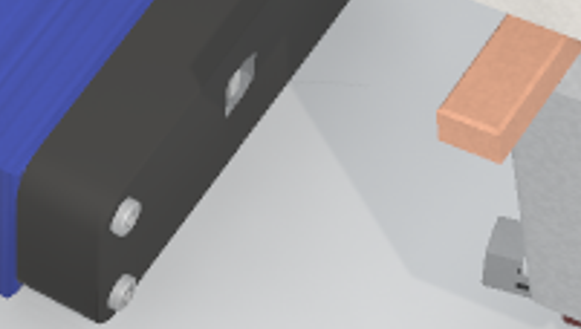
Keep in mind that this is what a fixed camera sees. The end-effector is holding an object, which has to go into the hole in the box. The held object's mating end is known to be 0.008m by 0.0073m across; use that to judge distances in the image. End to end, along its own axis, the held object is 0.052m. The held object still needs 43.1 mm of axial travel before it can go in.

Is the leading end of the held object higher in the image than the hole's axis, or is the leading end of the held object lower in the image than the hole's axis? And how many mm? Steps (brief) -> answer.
Tip at (490, 247), hole at (240, 82)
Gap along the axis ≈ 43.1 mm
Pushed straight in, it lands at (220, 110)
Its miss has a component of 33.8 px toward the bottom of the picture
Scale that way ≈ 7.16 px/mm
Offset = 33.8 / 7.16 = 4.7 mm
Answer: lower, 4.7 mm
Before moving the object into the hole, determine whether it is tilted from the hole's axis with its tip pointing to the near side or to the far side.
near side
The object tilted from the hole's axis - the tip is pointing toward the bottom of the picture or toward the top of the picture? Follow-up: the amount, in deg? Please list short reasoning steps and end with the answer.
Tip at (490, 247)
10 mm back along its center line: (560, 266)
If it were straight, that would be at (554, 280)
The difference has a component of 15.1 px toward the top of the picture
At about 7.32 px/mm, that's 15.1 / 7.32 = 2.1 mm
Its tail end leans asin(2.1 / 10) = 12° that way, so its tip points toward the bottom of the picture
Answer: down, 12°
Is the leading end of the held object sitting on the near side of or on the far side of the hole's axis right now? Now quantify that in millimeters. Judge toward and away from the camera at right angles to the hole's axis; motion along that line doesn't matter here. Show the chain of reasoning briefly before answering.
Tip at (490, 247), hole at (240, 82)
Gap along the axis ≈ 43.1 mm
Pushed straight in, it lands at (220, 110)
Its miss has a component of 5.6 px to the near side
Scale that way ≈ 1.96 px/mm
Offset = 5.6 / 1.96 = 2.9 mm
Answer: near side, 2.9 mm
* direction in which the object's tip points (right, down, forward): [-0.95, -0.26, 0.15]
